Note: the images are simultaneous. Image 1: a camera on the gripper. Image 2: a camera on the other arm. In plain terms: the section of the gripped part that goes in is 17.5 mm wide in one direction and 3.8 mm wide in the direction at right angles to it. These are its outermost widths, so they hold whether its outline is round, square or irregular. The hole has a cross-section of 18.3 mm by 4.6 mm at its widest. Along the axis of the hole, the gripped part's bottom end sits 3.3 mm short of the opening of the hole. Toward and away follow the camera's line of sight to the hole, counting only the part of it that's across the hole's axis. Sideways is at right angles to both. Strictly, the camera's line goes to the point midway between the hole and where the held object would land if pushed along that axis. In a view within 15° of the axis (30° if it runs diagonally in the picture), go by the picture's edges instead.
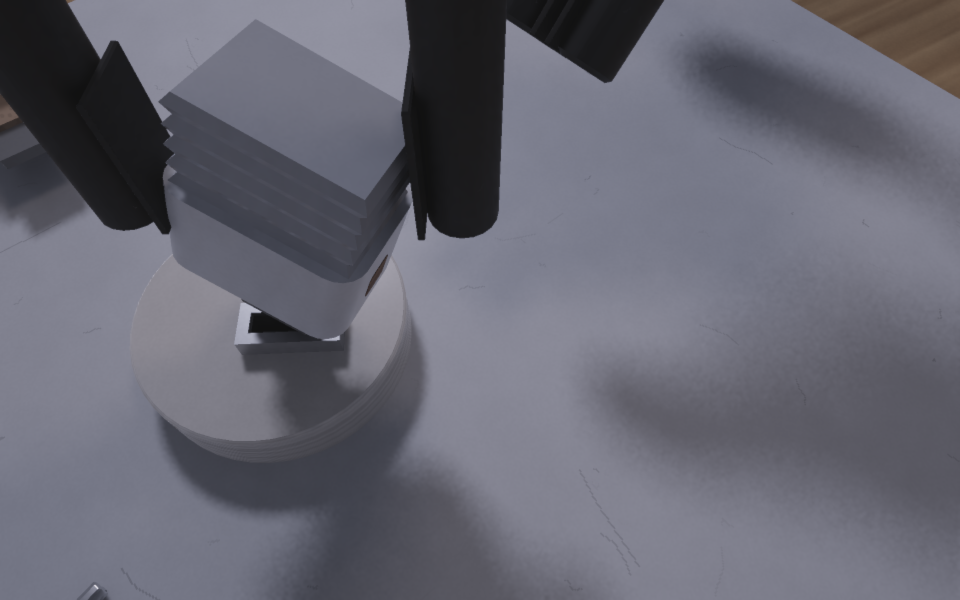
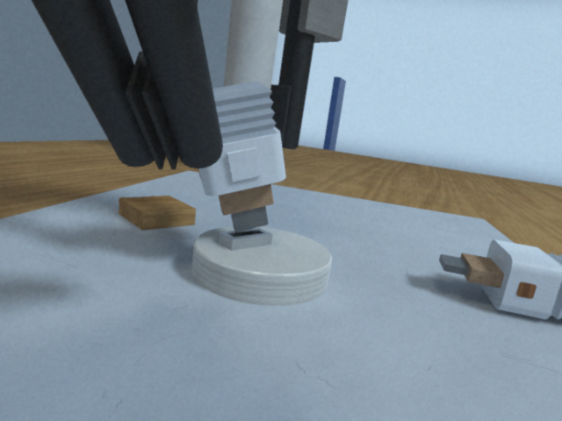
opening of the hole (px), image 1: (289, 321)
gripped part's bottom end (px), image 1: (278, 312)
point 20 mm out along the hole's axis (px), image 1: (265, 277)
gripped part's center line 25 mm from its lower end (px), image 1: (285, 256)
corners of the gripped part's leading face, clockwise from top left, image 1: (251, 290), (312, 323), (304, 335), (242, 301)
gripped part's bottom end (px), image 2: (251, 227)
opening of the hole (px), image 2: (246, 233)
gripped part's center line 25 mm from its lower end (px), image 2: (243, 181)
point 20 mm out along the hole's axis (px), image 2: (251, 195)
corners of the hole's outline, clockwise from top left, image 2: (229, 233), (258, 230), (263, 232), (234, 236)
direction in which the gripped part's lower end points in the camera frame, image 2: [0.12, 0.89, 0.43]
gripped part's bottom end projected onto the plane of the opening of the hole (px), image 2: (250, 233)
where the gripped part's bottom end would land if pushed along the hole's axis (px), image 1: (281, 319)
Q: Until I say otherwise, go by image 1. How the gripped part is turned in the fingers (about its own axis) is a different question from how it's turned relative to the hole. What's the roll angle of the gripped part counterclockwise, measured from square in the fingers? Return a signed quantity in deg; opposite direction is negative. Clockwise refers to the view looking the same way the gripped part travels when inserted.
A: -21
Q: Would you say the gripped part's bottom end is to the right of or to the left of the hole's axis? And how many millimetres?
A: 1.4 mm left
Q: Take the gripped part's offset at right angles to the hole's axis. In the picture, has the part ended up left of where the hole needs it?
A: Yes
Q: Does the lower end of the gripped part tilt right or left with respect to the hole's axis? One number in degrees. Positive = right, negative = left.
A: -16
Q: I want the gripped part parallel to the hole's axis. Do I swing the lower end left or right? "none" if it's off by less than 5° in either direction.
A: right
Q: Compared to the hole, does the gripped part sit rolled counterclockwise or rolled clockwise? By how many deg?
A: 25° clockwise
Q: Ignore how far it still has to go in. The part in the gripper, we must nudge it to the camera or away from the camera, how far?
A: To the camera, 1.5 mm.
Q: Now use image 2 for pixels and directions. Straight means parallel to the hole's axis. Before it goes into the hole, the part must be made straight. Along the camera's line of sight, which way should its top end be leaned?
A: Away from the camera
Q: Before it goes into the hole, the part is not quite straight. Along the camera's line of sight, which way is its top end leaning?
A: Toward the camera
